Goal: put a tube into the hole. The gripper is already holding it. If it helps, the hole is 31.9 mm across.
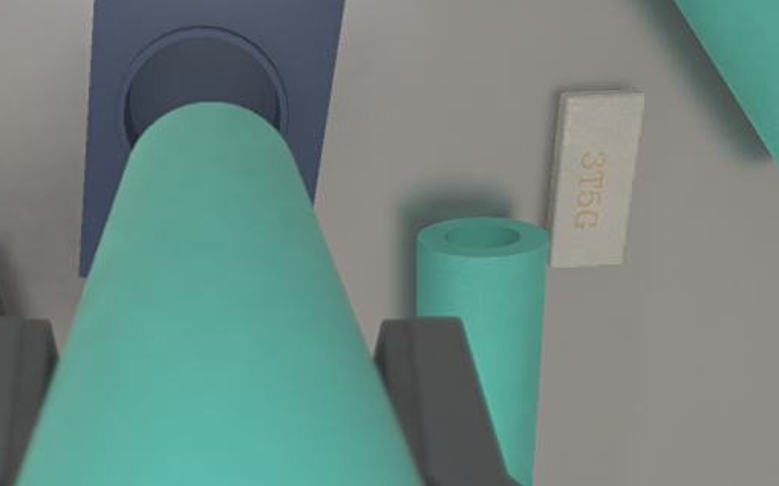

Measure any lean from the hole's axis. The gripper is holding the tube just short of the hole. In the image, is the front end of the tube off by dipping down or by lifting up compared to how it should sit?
down
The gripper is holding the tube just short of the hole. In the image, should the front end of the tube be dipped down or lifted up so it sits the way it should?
up
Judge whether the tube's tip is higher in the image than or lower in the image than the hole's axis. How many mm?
Lower, 6 mm
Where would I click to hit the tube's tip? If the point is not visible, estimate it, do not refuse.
(211,191)
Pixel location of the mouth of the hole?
(202,118)
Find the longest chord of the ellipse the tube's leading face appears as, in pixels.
175 px
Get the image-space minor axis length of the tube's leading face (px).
172 px
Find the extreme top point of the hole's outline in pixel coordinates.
(201,36)
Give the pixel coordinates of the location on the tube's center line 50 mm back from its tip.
(213,279)
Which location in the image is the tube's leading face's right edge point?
(298,191)
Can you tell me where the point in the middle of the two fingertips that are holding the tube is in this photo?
(216,366)
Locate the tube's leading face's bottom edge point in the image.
(211,275)
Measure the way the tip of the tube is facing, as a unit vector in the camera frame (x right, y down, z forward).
[-0.01, -0.39, 0.92]
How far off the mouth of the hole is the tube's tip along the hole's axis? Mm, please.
Hard to tell when looking along the axis: roughly 22 to 44 mm. A side view would settle it.
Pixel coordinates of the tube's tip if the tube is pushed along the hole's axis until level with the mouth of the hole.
(211,147)
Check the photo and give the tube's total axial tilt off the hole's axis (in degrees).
2.2°
